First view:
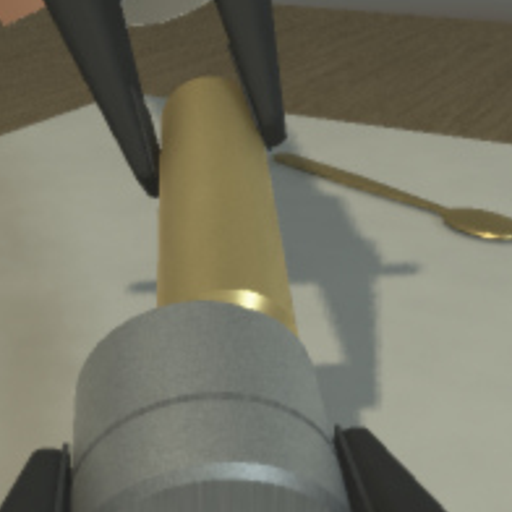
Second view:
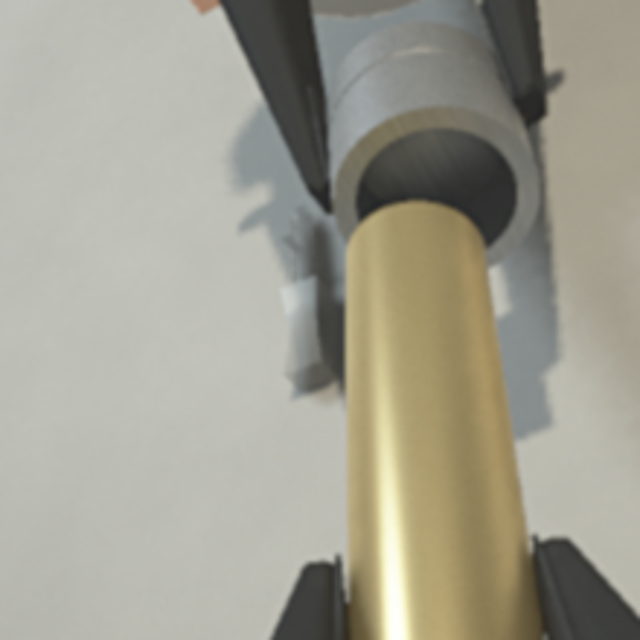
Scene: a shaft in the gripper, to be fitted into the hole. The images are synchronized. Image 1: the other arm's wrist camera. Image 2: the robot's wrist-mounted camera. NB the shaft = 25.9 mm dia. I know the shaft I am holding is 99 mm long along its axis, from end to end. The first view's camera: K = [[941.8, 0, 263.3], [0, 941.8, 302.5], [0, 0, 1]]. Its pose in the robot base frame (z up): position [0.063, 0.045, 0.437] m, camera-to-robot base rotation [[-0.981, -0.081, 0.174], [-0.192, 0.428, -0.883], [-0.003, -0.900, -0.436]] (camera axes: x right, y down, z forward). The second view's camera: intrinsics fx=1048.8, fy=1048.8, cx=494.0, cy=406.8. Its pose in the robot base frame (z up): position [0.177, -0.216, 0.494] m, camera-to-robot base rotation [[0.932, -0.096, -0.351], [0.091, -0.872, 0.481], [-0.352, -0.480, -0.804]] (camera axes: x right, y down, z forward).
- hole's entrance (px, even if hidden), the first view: (197, 398)
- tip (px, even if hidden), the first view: (228, 355)
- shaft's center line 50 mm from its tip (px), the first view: (217, 213)
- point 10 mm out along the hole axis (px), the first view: (193, 360)
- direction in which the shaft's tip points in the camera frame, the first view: [0.08, 0.58, -0.81]
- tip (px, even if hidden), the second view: (415, 253)
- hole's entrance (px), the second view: (437, 201)
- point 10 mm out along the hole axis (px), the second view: (443, 231)
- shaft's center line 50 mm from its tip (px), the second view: (431, 455)
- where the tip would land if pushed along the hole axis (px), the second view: (410, 217)
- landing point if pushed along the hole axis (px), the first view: (234, 399)
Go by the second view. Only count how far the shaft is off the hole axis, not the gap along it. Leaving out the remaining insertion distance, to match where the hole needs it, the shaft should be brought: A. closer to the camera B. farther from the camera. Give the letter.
A
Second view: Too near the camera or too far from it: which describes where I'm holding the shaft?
Too far from it.
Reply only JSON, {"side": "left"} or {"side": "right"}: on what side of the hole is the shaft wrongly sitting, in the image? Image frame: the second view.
{"side": "left"}
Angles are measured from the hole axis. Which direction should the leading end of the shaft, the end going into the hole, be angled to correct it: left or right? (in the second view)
left
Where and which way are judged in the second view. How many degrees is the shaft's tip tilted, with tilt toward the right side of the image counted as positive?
2.4°
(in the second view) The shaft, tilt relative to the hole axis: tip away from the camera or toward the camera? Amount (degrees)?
toward, 1.3 degrees
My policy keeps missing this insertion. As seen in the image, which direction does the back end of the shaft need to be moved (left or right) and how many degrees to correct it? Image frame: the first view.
Left, 2.6 degrees
